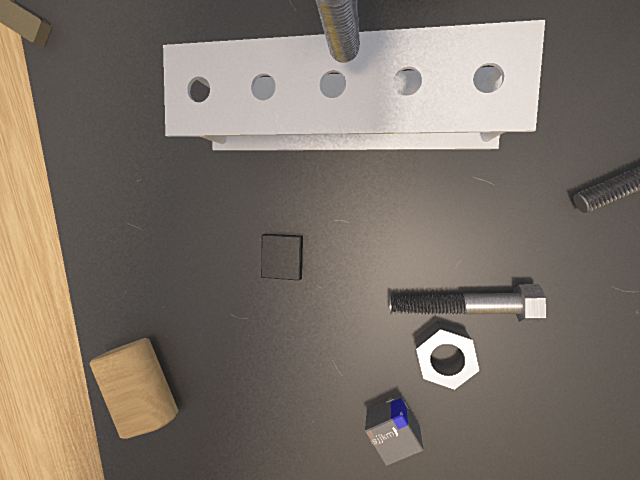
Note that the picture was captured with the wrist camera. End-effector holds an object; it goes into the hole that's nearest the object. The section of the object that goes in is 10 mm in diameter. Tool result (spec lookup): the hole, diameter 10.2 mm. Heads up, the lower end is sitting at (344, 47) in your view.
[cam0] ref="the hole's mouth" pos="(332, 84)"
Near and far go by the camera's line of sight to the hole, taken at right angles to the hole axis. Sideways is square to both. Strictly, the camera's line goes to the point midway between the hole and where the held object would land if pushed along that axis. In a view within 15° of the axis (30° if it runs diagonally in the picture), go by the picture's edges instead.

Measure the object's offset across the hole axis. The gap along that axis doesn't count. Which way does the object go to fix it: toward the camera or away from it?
Toward the camera, 2.4 mm.
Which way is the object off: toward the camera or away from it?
Away from the camera, 2.4 mm.
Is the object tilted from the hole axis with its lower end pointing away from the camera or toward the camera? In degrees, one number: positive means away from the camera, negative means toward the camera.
2
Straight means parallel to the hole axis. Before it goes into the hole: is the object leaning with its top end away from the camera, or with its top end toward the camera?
toward
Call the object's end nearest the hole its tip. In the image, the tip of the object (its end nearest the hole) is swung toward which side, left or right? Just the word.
left
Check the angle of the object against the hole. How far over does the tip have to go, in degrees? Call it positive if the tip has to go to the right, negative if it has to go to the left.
+2°
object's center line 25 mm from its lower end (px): (337, 5)
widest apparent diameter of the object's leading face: 32 px
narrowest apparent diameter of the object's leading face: 29 px
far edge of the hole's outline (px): (328, 71)
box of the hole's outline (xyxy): [319, 70, 346, 98]
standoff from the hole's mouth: 18.7 mm
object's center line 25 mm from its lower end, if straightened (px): (333, 4)
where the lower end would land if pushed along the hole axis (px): (350, 69)
